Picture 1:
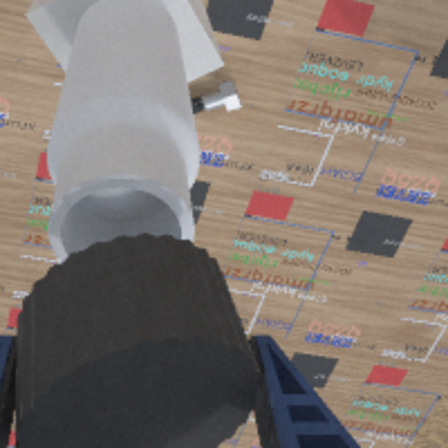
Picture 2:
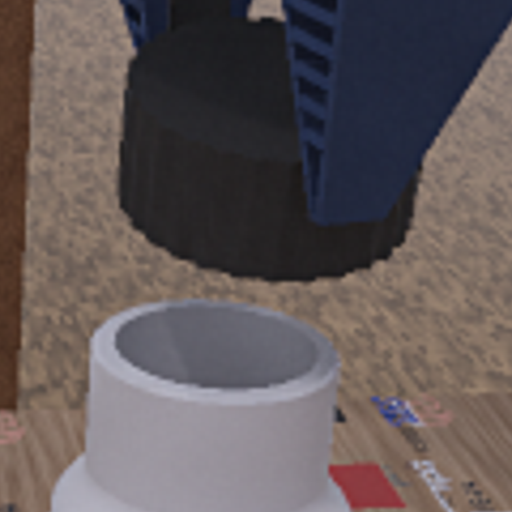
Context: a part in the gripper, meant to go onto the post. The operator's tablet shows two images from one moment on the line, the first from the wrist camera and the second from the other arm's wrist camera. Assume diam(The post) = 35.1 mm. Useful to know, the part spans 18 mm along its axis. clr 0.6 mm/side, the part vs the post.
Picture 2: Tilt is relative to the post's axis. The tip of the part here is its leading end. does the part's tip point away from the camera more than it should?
yes
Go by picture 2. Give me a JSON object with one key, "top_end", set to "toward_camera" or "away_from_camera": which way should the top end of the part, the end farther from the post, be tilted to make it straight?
{"top_end": "away_from_camera"}
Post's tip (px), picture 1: [121, 235]
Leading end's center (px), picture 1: [124, 309]
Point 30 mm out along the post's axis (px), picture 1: [117, 373]
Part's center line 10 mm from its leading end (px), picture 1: [134, 366]
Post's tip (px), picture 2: [216, 345]
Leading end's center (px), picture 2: [264, 200]
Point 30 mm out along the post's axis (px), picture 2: [233, 142]
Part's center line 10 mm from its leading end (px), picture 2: [272, 137]
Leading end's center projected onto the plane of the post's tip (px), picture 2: [250, 345]
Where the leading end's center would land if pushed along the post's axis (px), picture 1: [126, 219]
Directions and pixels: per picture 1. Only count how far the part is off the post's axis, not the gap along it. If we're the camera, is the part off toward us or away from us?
toward us
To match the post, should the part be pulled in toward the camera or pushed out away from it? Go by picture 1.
Pushed out
